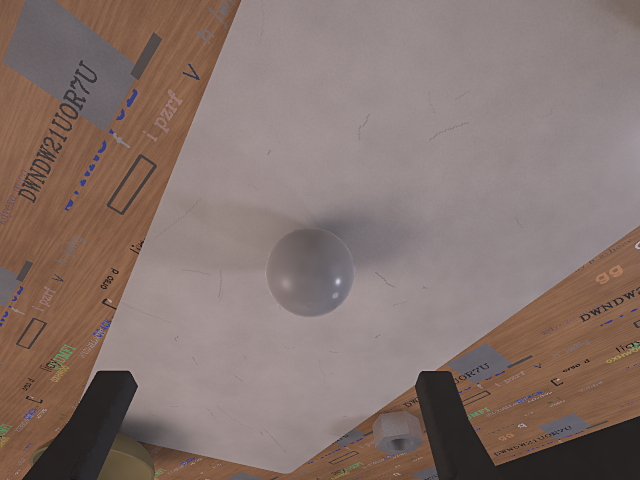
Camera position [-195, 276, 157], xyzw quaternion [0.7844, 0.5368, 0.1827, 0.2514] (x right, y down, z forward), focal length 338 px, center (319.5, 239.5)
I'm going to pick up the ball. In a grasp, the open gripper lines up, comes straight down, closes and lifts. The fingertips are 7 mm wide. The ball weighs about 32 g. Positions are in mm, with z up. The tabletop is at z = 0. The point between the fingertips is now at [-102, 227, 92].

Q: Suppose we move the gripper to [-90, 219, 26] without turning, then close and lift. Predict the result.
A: It's held firmly, and lifts cleanly.

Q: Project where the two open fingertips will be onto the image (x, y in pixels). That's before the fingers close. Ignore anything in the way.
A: [193, 276] and [374, 278]
